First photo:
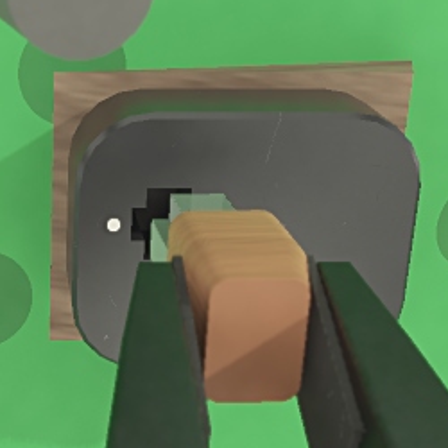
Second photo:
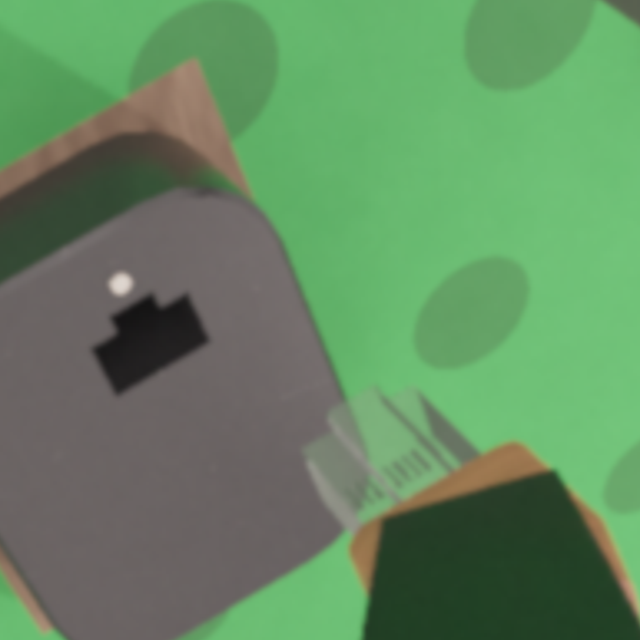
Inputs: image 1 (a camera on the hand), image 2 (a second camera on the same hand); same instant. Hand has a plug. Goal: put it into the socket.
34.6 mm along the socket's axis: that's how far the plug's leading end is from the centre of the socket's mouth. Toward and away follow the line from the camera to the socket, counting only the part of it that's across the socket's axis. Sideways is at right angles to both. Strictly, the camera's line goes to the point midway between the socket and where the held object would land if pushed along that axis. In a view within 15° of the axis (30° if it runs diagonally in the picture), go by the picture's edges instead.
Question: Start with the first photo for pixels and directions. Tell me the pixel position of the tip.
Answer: (193, 237)

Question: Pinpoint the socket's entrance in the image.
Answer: (167, 224)

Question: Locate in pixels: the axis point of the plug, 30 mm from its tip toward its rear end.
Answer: (249, 331)

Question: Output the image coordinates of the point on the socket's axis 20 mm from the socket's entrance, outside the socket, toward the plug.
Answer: (186, 268)

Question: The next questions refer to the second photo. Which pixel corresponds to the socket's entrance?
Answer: (151, 345)

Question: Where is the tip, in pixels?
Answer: (366, 441)

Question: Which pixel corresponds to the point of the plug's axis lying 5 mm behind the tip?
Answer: (392, 469)

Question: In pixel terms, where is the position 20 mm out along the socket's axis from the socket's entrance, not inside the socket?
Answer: (220, 433)

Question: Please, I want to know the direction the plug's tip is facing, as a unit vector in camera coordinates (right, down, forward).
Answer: [-0.36, -0.57, 0.74]

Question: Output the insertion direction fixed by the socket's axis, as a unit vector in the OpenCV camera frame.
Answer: [-0.35, -0.55, 0.76]

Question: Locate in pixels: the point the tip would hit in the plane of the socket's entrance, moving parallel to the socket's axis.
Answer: (223, 286)

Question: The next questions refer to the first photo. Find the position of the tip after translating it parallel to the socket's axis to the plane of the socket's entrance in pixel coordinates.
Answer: (159, 164)

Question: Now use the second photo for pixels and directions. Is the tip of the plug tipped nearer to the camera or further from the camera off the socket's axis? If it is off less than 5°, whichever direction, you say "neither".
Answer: neither

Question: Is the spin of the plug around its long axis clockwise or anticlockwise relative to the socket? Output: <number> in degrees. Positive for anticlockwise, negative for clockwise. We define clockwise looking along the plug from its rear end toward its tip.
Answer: 0
